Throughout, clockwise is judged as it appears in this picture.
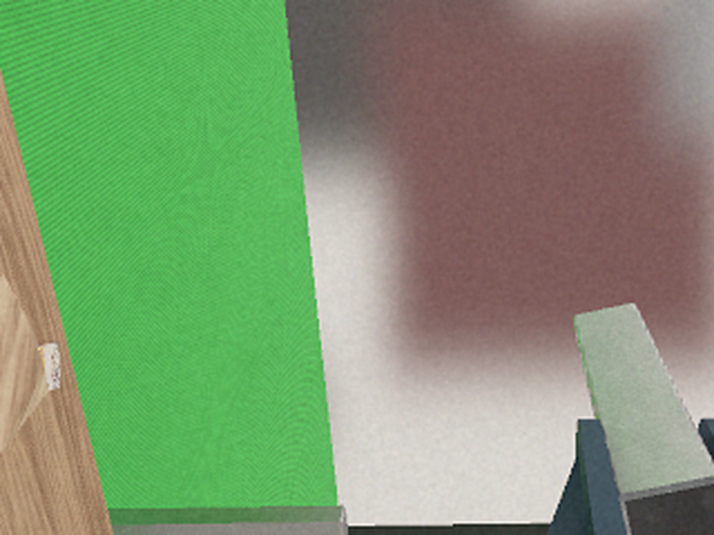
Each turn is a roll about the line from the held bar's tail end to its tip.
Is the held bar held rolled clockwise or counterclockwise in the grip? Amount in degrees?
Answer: counterclockwise, 11.9 degrees
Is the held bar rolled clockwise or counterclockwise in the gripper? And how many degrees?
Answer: counterclockwise, 11.9 degrees
